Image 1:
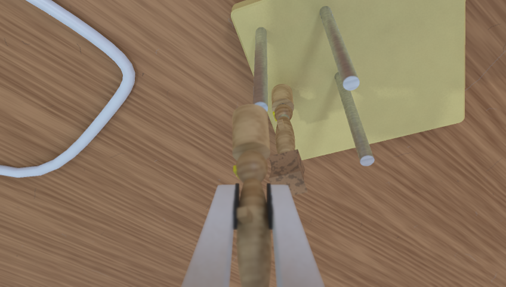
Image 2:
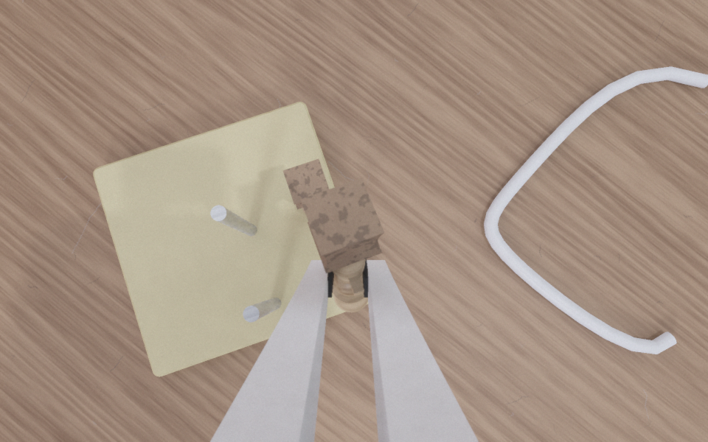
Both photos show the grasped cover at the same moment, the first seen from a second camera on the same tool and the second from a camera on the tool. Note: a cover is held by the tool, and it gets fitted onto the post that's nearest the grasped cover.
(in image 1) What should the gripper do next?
Swing the cover's tail end 3° to the left and 14° toward the viewer, pivoting on its leading end. Move the cover 3 mm to the right and 4 mm away from the viewer. Then push it straight on.
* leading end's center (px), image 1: (250, 115)
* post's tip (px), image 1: (260, 108)
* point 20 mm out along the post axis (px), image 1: (259, 144)
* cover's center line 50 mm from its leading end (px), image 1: (254, 270)
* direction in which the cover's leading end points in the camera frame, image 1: [-0.03, -0.80, 0.60]
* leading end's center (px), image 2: (351, 294)
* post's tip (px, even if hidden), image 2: (341, 282)
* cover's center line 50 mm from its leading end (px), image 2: (345, 248)
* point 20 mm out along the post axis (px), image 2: (341, 283)
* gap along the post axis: 10 mm
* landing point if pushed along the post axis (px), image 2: (350, 293)
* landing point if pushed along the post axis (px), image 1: (250, 99)

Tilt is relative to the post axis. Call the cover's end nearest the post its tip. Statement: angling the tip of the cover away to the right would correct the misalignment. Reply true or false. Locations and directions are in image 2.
false

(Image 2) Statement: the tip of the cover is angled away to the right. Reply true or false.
true
